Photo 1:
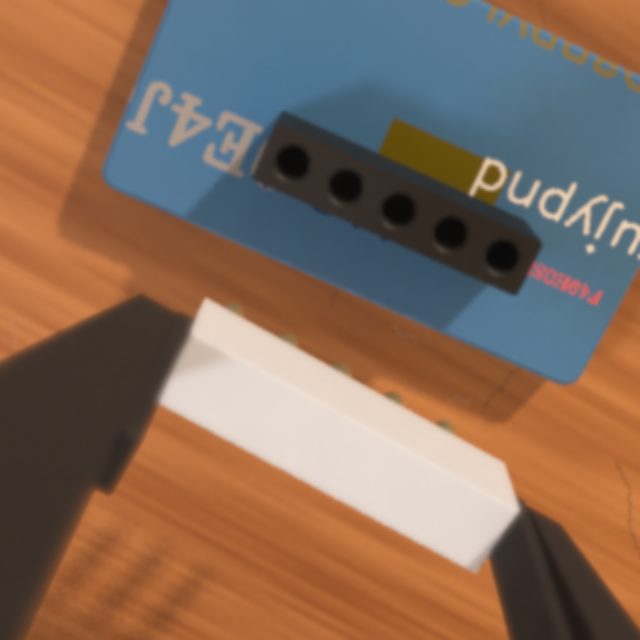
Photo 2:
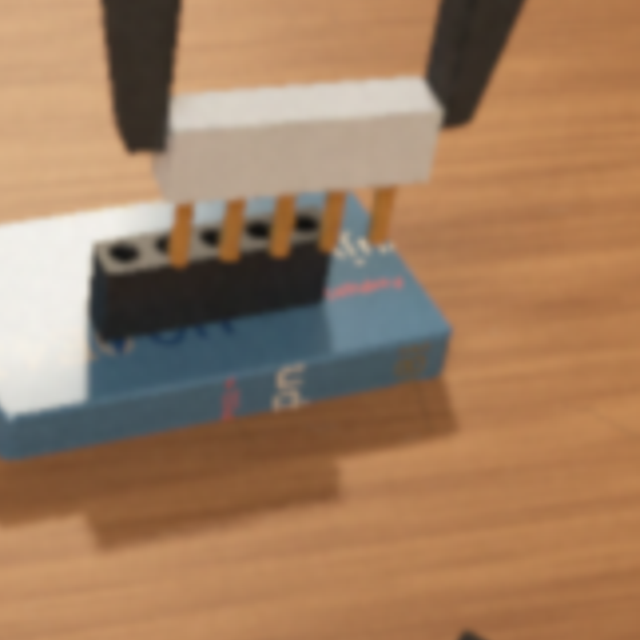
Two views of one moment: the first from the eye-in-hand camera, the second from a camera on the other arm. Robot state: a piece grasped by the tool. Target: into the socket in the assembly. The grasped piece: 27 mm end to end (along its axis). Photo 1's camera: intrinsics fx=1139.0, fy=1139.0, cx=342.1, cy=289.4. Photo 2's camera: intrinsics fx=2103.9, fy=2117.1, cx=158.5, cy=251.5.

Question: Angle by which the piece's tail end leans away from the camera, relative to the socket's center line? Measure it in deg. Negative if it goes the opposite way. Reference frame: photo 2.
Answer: 0
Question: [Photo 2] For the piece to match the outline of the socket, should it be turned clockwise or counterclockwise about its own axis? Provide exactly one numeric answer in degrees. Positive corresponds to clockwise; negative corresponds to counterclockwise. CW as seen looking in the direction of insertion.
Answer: -6
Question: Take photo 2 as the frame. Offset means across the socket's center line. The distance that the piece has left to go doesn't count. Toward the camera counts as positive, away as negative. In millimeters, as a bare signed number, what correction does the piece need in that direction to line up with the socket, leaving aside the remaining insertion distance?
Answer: -18.2
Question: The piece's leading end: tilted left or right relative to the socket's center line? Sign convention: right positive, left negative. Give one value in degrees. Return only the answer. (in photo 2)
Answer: 0
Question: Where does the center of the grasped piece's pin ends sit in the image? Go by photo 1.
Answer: (338, 374)
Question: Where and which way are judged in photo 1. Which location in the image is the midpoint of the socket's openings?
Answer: (398, 211)
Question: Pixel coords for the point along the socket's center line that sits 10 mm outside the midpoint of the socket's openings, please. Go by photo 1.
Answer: (402, 226)
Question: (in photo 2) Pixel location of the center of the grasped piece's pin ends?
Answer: (278, 249)
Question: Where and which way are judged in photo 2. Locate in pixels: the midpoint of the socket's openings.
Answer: (215, 237)
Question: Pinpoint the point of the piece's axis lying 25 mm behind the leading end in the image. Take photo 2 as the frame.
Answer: (299, 113)
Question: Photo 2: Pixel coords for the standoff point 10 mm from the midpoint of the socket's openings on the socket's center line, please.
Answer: (222, 188)
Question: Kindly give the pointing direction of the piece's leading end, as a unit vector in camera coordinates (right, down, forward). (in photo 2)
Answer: [-0.09, 0.79, 0.61]
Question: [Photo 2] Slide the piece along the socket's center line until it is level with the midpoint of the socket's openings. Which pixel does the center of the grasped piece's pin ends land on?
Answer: (267, 316)
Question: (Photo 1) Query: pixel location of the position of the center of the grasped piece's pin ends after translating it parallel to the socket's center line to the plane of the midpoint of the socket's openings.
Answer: (339, 343)
